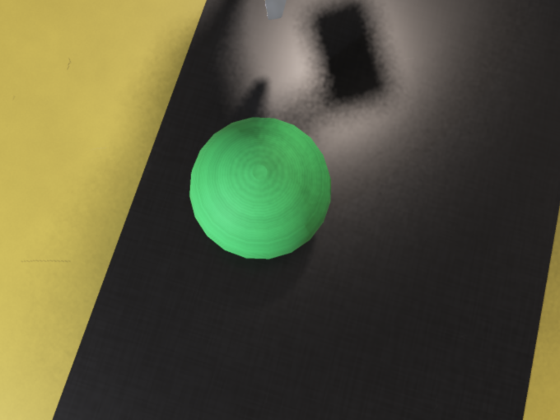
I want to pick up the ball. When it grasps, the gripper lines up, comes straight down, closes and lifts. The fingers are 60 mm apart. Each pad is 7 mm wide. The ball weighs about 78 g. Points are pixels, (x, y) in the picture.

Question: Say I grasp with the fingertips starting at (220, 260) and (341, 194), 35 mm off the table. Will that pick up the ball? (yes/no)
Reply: no
